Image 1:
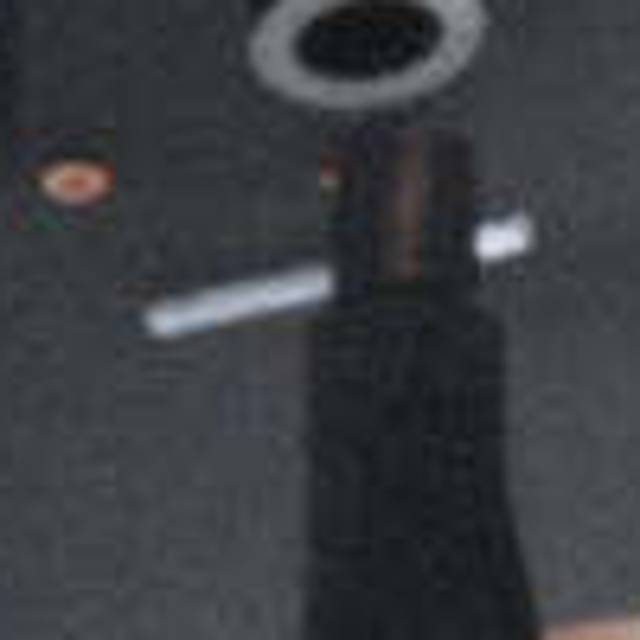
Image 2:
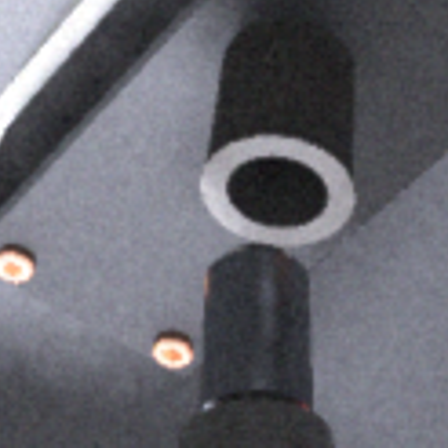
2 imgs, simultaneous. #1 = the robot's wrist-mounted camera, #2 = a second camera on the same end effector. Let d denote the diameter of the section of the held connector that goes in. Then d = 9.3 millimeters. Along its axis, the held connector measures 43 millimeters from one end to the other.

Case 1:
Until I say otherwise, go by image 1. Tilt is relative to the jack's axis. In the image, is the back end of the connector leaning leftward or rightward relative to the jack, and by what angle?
Leftward, 7°
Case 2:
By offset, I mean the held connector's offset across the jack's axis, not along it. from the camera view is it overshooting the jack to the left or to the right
to the right
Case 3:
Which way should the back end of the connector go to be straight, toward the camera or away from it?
Away from the camera, by 3°.
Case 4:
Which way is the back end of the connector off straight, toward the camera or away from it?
Toward the camera, by 3°.
